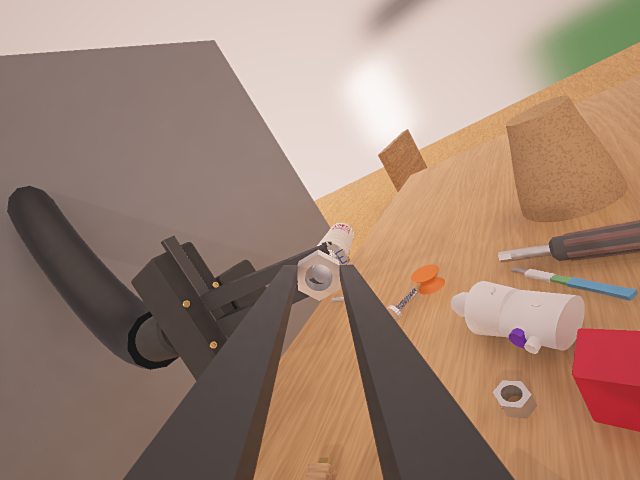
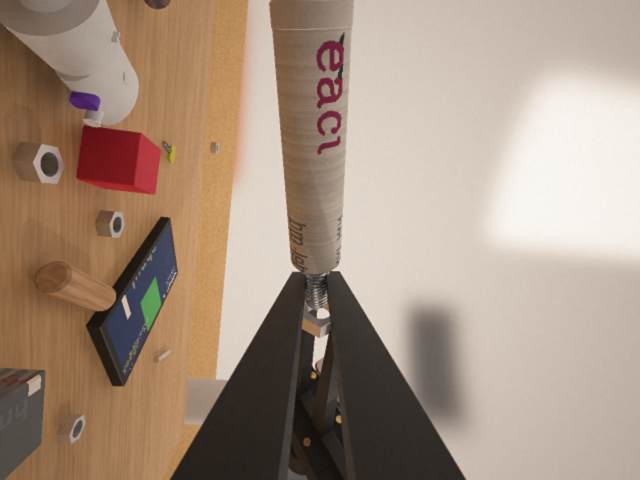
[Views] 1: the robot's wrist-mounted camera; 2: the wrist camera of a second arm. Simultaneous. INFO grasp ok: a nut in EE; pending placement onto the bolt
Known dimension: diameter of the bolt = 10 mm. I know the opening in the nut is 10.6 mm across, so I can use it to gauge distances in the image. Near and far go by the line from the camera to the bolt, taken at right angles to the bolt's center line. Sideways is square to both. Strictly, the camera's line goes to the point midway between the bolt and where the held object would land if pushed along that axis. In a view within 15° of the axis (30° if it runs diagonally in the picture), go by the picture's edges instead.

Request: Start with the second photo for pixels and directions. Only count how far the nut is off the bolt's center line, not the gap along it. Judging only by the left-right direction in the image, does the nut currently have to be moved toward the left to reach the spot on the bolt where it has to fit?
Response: Yes
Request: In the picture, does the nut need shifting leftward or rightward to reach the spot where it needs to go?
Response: It needs shifting leftward.
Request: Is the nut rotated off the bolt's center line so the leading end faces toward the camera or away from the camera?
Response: Toward
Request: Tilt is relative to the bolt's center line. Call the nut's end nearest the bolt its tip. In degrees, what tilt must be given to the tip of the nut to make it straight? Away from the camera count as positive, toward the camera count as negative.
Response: +6.9°
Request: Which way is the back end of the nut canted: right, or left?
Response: It's canted left.
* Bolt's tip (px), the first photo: (322, 272)
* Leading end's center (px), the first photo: (318, 271)
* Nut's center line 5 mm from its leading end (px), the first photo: (318, 275)
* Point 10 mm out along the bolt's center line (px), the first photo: (319, 279)
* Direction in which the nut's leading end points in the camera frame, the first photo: [0.04, -0.17, 0.98]
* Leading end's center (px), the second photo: (320, 307)
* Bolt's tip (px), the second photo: (316, 300)
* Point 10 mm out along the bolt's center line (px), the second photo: (316, 316)
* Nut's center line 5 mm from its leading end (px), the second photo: (319, 313)
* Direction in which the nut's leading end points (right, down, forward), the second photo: [0.05, -0.72, -0.69]
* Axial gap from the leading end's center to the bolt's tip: 3.6 mm
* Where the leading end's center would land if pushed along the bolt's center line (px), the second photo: (320, 301)
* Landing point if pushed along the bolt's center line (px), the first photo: (320, 269)
